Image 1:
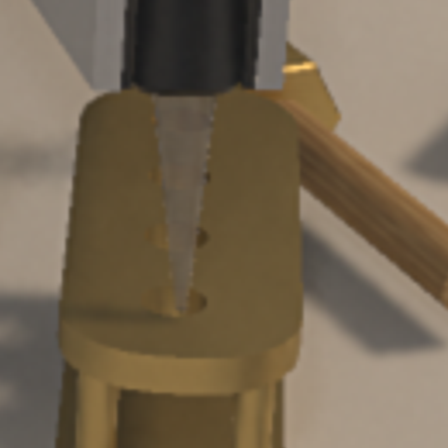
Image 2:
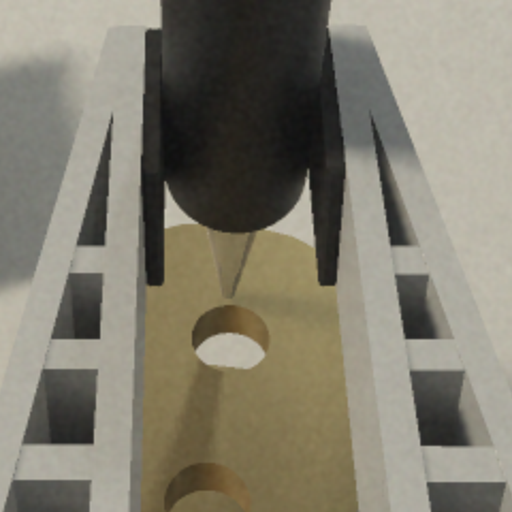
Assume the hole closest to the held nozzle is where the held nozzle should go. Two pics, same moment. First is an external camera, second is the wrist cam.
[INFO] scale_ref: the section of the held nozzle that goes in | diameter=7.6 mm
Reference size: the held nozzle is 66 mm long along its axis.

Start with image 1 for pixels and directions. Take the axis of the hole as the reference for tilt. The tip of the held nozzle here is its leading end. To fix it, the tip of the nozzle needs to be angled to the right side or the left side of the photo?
It needs to be angled to the left side.
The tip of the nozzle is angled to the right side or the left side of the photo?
It is angled to the right side.
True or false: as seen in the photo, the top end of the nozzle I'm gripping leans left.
True
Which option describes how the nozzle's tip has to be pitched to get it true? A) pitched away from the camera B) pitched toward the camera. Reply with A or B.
A
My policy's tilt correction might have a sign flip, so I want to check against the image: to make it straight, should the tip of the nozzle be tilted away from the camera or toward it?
The tip should be tilted away from the camera.
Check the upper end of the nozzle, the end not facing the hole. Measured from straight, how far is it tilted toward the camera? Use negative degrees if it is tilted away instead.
-14°
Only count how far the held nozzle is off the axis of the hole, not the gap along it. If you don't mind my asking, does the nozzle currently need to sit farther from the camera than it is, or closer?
farther
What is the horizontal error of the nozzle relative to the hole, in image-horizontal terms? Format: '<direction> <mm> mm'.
right 1 mm
